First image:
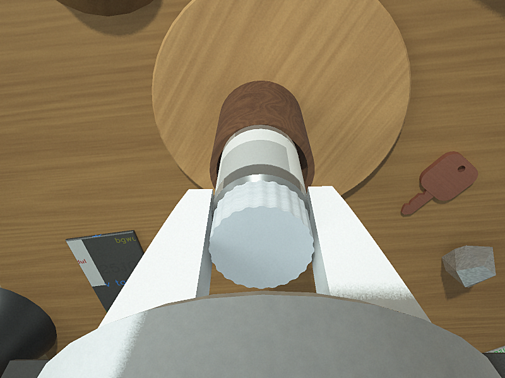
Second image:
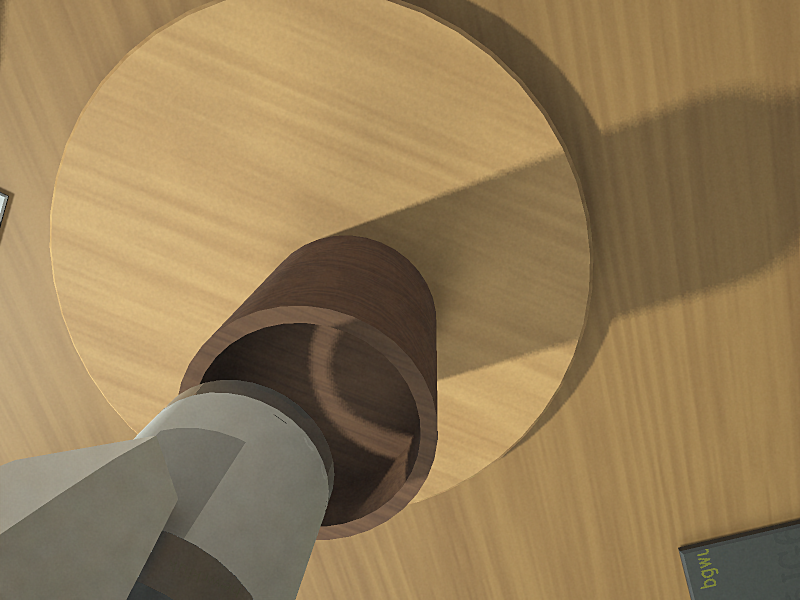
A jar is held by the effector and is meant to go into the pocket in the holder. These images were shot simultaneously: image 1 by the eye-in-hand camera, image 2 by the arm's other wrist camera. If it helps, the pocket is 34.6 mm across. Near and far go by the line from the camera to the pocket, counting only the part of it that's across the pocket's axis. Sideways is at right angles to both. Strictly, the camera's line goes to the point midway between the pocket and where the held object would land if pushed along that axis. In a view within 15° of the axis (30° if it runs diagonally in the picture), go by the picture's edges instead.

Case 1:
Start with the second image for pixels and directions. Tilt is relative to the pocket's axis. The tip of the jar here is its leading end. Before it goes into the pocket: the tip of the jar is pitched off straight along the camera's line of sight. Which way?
Toward the lens

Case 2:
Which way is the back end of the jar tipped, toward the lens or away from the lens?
Away from the lens

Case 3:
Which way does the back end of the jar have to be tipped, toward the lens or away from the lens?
Toward the lens

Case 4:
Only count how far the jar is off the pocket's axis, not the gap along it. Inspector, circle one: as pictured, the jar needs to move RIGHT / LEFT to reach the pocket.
Right

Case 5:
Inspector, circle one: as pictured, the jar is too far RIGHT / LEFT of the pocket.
Left

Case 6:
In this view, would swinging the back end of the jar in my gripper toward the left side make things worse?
Yes

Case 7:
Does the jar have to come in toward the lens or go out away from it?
in

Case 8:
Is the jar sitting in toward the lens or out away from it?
out

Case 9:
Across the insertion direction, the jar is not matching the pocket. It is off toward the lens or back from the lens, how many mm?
Back from the lens, 5.6 mm.
